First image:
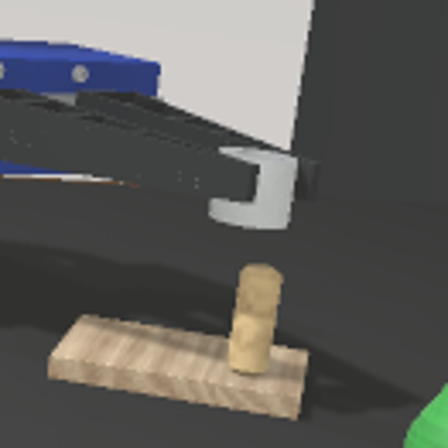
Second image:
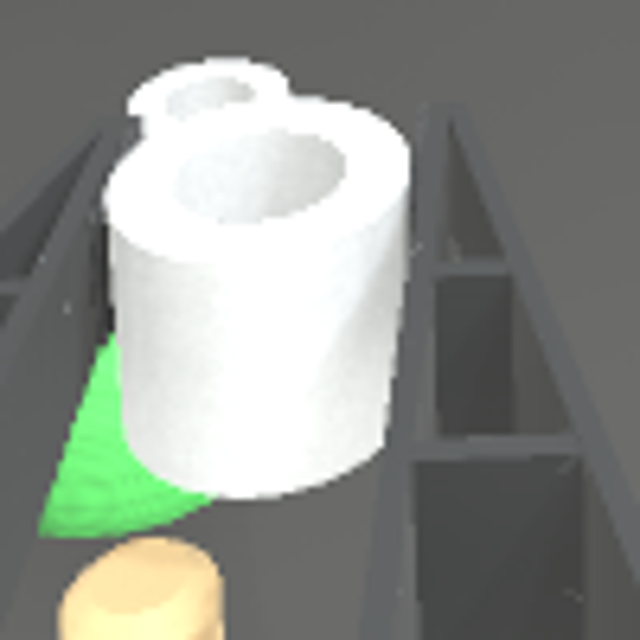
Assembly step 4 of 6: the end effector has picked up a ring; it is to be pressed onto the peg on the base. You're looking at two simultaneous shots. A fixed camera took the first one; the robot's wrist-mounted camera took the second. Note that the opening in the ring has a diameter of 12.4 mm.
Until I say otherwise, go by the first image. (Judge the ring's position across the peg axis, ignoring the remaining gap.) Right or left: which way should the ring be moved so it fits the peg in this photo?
right

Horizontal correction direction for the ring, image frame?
right

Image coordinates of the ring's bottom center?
(248, 220)

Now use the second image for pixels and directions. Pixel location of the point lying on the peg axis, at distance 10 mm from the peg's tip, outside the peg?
(130, 458)

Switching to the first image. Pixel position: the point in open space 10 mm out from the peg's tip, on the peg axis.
(268, 232)

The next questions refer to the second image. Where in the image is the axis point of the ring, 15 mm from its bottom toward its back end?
(262, 213)

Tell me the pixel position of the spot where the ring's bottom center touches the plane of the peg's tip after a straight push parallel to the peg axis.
(282, 556)

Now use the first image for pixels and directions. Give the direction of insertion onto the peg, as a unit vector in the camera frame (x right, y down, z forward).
[-0.12, 0.96, 0.25]

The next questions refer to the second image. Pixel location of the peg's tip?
(139, 575)

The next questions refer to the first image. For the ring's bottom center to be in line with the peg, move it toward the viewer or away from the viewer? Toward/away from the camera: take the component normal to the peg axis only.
Away

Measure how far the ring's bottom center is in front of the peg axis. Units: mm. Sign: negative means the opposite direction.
8.7

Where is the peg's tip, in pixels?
(262, 267)

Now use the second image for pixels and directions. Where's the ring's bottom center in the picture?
(273, 395)

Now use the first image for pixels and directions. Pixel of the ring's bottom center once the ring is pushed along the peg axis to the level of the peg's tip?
(240, 270)

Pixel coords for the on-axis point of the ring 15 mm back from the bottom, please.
(256, 166)
